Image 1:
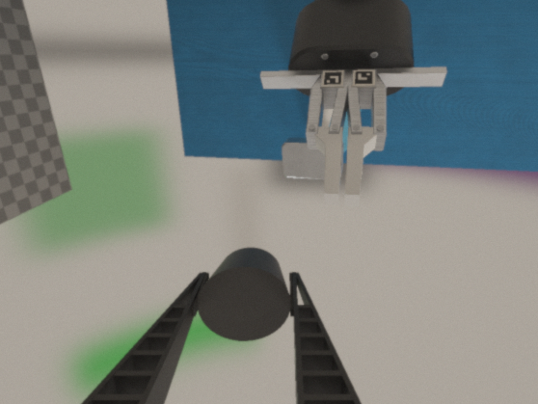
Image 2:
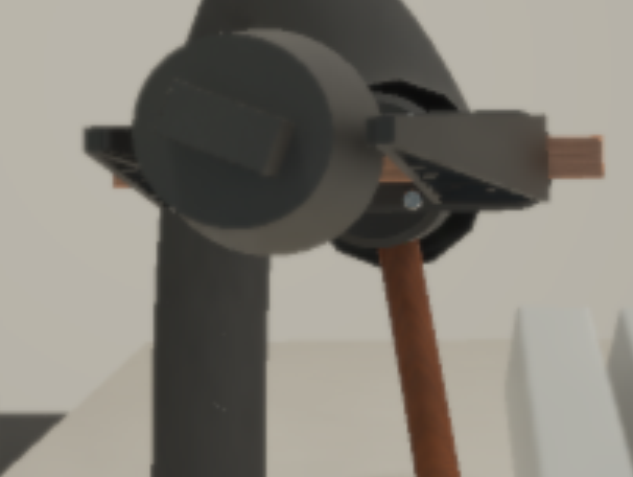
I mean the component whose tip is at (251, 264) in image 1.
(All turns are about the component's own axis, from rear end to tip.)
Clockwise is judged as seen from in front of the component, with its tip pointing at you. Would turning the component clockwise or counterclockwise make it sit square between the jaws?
counterclockwise

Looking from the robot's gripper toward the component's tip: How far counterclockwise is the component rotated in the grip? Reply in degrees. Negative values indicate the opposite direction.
21

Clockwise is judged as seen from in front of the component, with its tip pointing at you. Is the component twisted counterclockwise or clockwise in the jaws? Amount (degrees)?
clockwise, 21°

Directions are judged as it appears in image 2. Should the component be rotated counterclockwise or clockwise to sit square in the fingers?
counterclockwise
